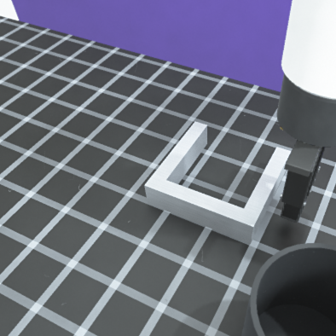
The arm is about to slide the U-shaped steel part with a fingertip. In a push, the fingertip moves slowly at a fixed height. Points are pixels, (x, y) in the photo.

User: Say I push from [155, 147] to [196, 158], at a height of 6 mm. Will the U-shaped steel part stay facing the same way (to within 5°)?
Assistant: No
